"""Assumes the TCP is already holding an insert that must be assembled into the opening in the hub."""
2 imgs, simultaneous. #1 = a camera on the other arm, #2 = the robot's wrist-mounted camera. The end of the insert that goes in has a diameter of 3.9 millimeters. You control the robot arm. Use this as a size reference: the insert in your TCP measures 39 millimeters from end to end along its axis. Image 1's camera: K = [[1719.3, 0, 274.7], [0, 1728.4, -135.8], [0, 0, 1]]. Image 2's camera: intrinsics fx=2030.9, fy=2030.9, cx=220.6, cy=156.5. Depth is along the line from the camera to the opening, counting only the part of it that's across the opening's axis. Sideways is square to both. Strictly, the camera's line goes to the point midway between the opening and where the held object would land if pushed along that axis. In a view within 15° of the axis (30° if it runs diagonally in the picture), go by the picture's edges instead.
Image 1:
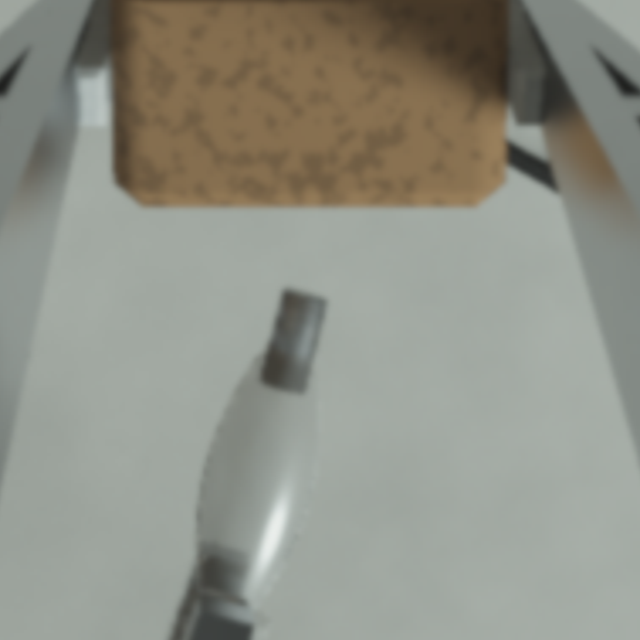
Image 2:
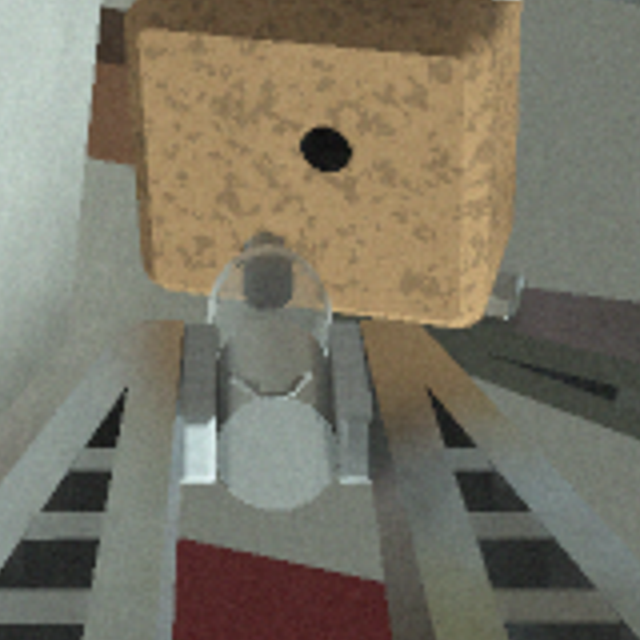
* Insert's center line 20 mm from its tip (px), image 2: (270, 342)
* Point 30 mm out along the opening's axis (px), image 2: (221, 354)
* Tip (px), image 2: (266, 255)
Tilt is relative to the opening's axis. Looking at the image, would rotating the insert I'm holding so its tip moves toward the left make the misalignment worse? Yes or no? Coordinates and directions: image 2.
Yes
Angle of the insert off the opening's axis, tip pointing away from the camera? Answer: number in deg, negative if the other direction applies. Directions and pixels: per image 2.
21
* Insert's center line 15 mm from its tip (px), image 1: (258, 478)
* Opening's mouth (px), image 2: (325, 149)
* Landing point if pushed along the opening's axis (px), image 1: (306, 149)
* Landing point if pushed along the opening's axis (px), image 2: (305, 178)
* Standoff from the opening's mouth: 12 mm
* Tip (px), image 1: (305, 294)
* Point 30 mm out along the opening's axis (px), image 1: (269, 506)
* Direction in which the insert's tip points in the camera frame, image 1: [0.26, -0.96, 0.13]
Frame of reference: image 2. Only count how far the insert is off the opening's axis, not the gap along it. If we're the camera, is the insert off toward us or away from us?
away from us
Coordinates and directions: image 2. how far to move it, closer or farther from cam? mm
closer, 3 mm
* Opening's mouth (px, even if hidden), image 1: (269, 156)
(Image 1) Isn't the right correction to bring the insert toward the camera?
Yes
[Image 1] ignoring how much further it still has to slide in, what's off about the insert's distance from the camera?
it's too far
